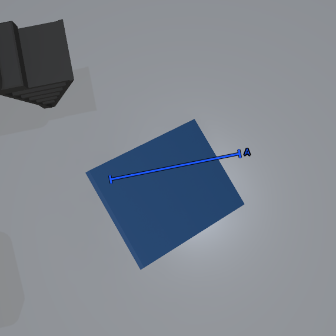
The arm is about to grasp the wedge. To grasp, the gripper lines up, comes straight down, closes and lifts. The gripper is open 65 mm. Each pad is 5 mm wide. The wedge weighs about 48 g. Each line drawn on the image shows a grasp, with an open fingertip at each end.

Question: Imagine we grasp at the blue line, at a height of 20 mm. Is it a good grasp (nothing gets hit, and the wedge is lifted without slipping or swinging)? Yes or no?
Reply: No
